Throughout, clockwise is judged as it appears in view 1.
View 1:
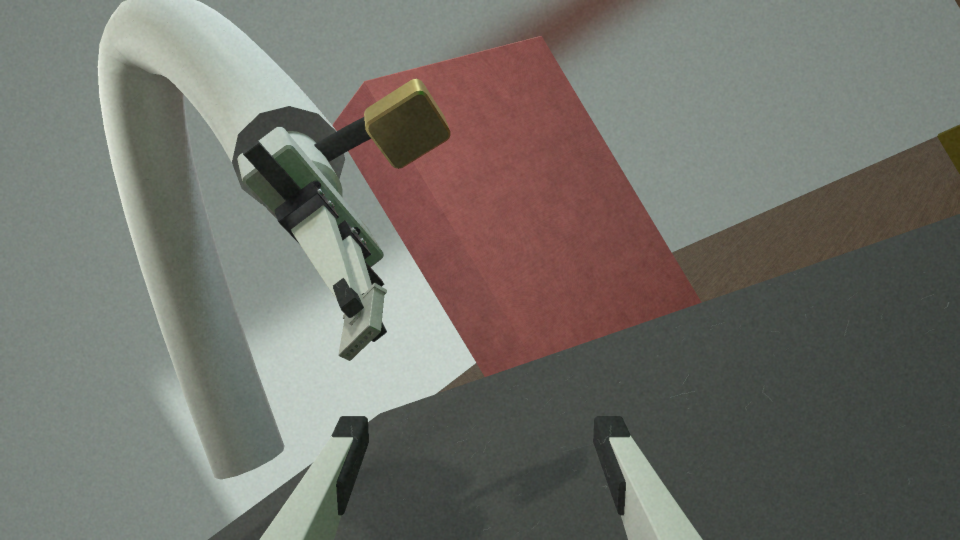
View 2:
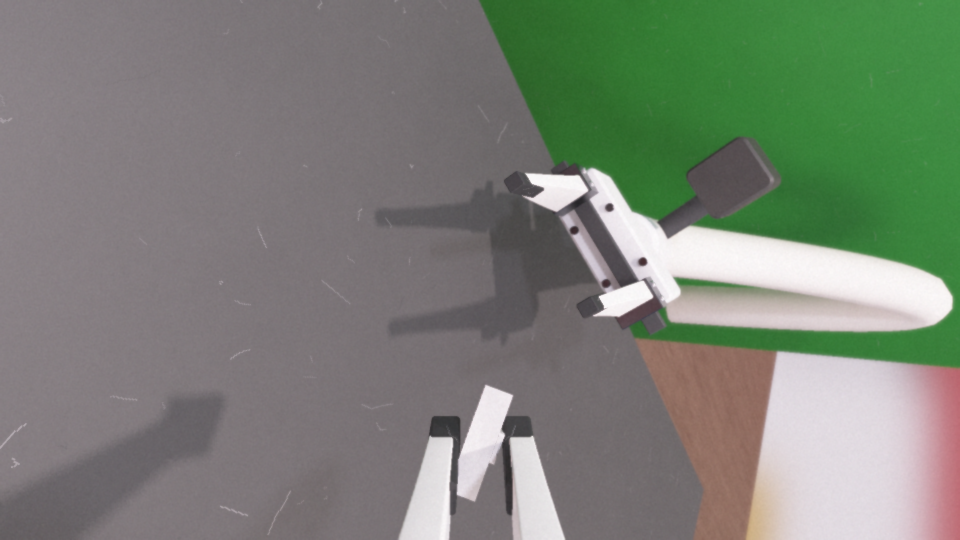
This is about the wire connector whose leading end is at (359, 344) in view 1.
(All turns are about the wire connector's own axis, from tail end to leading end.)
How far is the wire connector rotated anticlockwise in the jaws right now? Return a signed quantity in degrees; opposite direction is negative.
20
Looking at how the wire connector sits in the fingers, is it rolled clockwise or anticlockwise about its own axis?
anticlockwise
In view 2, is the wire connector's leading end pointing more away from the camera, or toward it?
away
